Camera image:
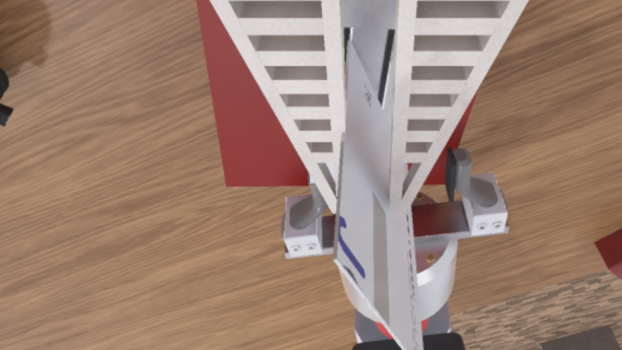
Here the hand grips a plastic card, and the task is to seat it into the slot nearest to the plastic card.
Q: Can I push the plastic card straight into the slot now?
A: Not yet. Swing the plastic card's tail end 6 degrees right and 5 degrees away from the camera, pivoting on its tip. Roll it 29 degrees clockwise, as seen from its tail end. Then slide it straight in.
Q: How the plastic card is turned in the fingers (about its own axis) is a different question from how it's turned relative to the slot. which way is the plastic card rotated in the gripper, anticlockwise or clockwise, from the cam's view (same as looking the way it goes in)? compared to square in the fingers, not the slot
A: anticlockwise
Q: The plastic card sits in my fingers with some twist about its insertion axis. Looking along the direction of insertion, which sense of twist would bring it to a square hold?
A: Clockwise
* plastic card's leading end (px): (380, 107)
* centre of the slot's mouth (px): (380, 102)
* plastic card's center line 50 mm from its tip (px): (383, 210)
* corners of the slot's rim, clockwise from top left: (388, 31), (395, 32), (373, 158), (368, 158)
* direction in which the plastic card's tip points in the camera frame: [0.00, -0.72, 0.70]
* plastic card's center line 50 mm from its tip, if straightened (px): (405, 217)
